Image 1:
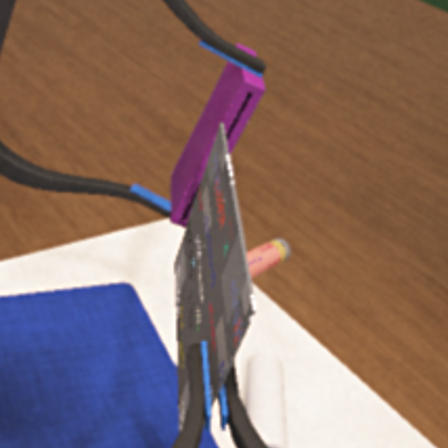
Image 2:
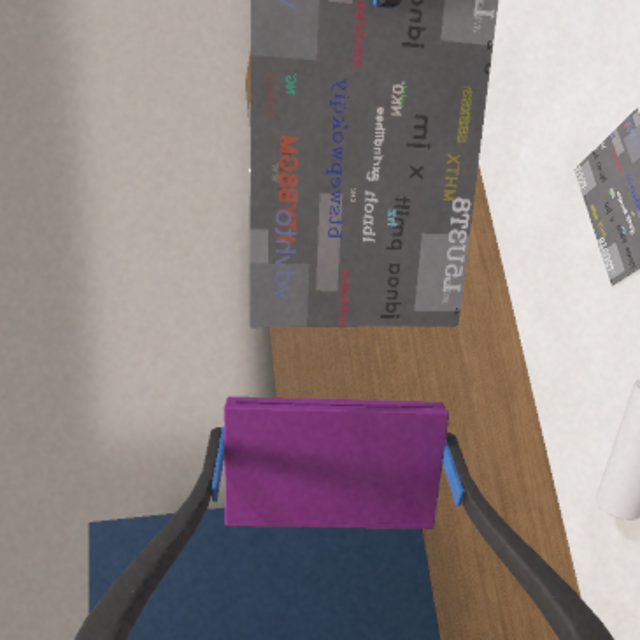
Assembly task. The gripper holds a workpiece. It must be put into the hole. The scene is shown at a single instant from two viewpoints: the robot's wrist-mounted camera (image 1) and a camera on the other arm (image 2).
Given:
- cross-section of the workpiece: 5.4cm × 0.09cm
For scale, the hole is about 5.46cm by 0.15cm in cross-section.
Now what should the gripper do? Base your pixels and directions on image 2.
Turn the workpiece 9° clockwise, as seen from its back end. Move the workpiece 4 mm to the left and 5 mm further from the camera. Then slide it straight in.
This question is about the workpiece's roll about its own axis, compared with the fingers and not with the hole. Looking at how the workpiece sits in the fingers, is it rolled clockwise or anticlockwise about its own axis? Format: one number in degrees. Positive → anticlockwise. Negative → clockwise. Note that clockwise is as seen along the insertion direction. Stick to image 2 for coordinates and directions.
-14
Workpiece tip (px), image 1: x=196, y=197
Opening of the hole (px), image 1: x=214, y=160
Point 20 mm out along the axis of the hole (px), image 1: x=217, y=189
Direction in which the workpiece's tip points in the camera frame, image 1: [-0.04, -0.60, 0.80]
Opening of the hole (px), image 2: x=336, y=404
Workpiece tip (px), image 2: x=357, y=326
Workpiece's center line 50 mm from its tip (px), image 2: x=371, y=108
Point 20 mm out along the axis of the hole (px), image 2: x=340, y=334
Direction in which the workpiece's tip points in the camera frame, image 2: [-0.04, 0.95, 0.31]
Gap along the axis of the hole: 24 mm
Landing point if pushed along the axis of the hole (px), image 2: x=351, y=413
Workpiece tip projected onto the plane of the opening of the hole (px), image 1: x=195, y=162
